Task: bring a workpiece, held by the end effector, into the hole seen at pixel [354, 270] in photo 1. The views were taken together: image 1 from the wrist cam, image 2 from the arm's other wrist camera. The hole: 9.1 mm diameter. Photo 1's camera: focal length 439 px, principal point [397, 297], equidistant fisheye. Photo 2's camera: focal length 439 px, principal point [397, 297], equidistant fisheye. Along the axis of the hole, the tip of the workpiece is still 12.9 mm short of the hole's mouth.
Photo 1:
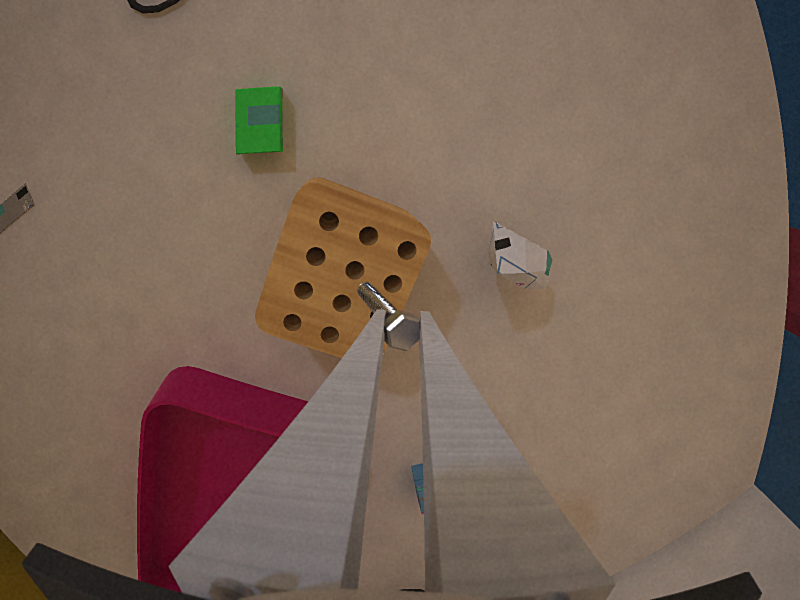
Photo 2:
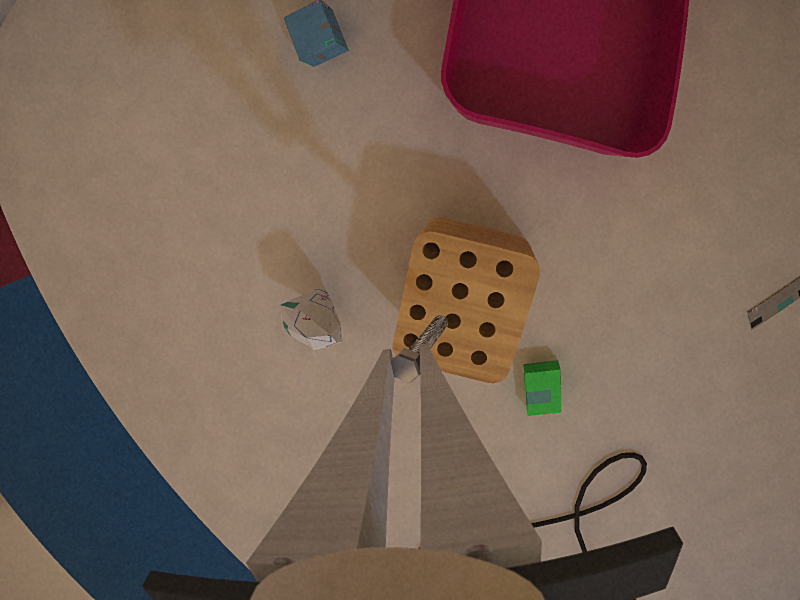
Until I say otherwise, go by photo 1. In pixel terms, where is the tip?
[365, 289]
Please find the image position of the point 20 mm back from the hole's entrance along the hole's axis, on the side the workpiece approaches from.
[357, 283]
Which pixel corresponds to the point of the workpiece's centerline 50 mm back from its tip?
[404, 333]
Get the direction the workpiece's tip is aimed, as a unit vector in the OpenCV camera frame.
[-0.34, -0.32, 0.89]
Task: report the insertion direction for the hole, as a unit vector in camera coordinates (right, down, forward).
[-0.14, -0.33, 0.93]
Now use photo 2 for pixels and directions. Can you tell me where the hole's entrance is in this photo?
[452, 321]
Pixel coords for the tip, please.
[441, 321]
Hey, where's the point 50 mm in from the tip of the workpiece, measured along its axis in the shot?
[404, 368]
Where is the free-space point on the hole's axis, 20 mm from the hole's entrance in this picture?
[449, 336]
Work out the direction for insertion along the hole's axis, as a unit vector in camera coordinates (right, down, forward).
[0.19, -0.33, 0.92]
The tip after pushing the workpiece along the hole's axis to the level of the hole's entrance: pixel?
[443, 312]
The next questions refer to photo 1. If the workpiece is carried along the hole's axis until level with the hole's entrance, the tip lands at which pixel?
[363, 281]
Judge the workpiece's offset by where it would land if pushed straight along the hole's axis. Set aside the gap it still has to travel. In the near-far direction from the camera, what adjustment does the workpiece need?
Move it nearer the camera.
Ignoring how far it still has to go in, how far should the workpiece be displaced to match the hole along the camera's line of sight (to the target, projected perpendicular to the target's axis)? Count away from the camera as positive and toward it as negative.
-6.1 mm
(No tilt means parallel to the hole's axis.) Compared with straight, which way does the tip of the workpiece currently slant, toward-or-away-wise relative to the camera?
Toward the camera
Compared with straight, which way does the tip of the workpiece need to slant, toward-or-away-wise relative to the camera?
Away from the camera
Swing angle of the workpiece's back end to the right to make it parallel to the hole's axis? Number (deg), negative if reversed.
-12
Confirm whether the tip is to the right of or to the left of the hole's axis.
right
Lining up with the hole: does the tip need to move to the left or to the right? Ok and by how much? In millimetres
left, 3.1 mm
